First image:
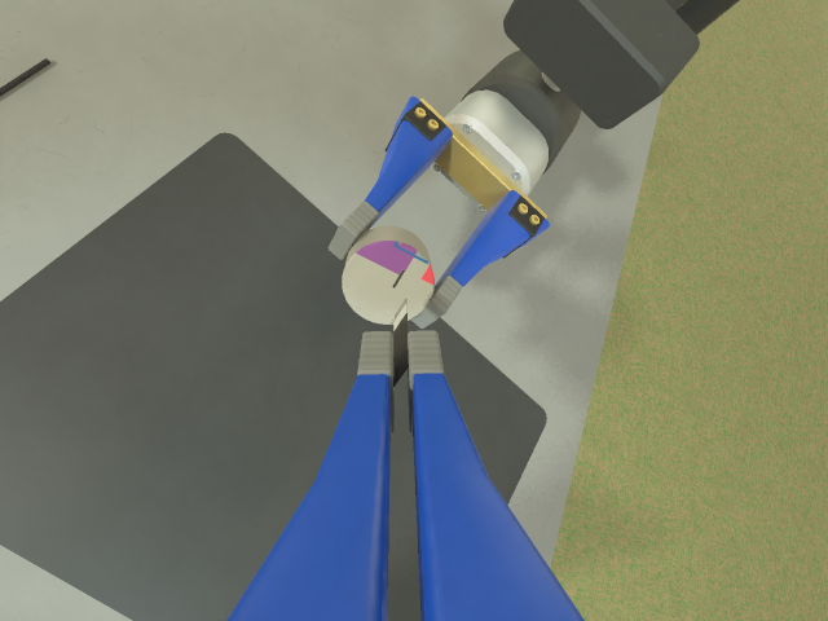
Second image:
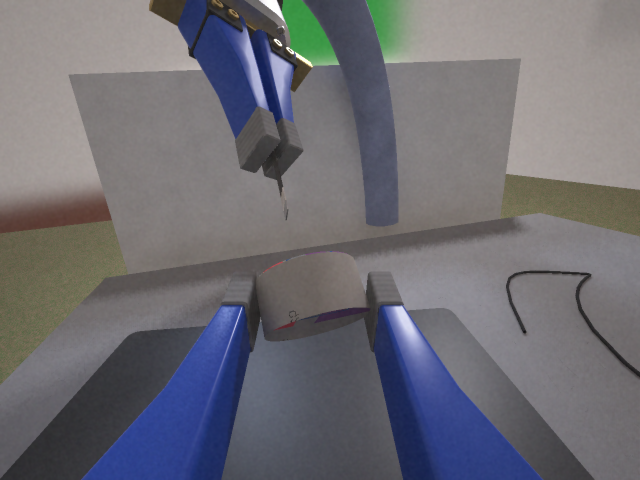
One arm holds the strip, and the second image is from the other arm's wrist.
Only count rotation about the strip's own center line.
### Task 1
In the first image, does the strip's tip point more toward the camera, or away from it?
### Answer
away

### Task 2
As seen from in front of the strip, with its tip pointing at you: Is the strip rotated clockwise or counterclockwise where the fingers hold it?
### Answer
counterclockwise

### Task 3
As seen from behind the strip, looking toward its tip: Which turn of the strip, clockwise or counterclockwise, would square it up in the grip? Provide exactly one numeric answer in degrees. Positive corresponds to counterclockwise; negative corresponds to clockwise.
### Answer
30
